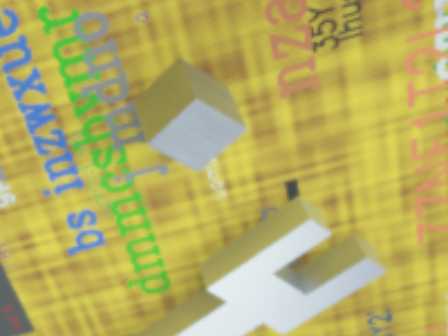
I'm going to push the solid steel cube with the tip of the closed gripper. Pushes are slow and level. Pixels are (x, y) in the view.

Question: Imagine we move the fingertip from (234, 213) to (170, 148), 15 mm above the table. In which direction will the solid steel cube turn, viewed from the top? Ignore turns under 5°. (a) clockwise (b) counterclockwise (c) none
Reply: a
